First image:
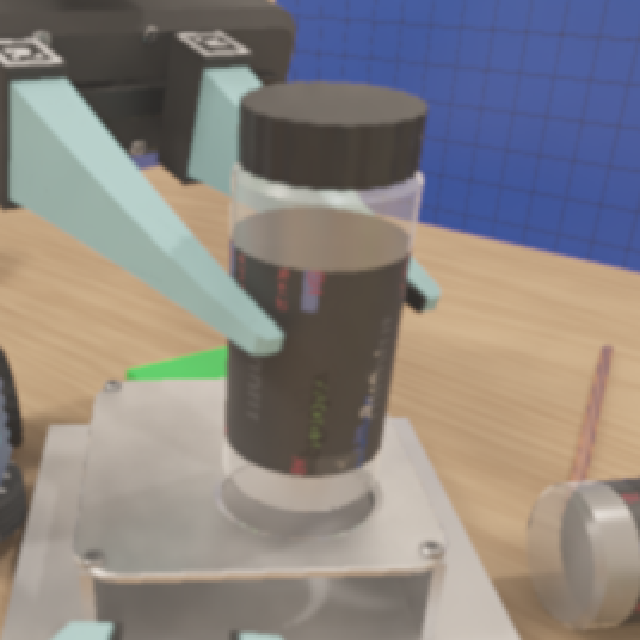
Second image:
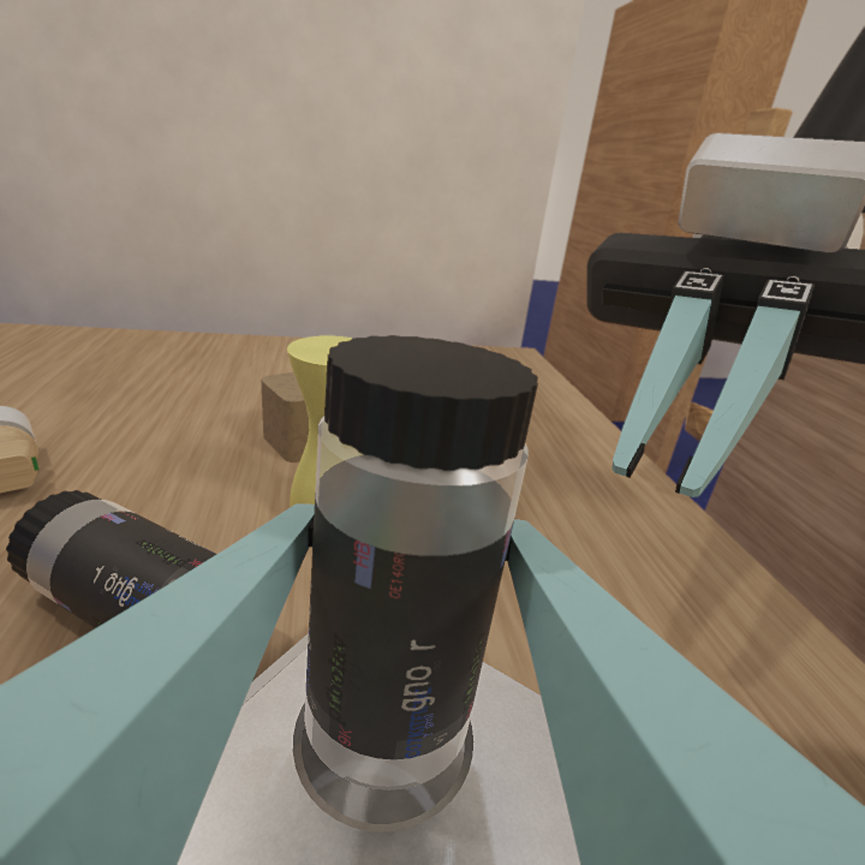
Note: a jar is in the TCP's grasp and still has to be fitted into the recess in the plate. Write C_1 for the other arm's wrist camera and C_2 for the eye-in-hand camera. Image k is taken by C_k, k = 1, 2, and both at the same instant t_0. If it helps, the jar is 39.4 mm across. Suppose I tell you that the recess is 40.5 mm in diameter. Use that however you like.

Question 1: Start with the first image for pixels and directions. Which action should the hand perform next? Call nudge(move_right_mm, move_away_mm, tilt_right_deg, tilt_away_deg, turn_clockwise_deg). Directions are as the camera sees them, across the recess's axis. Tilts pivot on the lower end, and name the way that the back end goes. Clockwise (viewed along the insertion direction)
nudge(-0.1, 0.3, -1, 4, 0)
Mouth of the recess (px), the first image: [297, 490]
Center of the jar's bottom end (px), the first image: [299, 470]
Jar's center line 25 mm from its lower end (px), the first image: [307, 384]
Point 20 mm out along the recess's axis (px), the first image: [301, 423]
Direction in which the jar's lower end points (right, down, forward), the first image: [-0.02, 0.81, 0.59]
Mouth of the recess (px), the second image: [384, 731]
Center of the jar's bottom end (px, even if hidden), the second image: [387, 713]
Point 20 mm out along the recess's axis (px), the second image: [390, 676]
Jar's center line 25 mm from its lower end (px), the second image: [397, 635]
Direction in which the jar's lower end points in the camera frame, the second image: [-0.13, 0.91, 0.39]
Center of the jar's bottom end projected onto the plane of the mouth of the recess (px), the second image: [385, 730]
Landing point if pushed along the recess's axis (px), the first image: [298, 491]
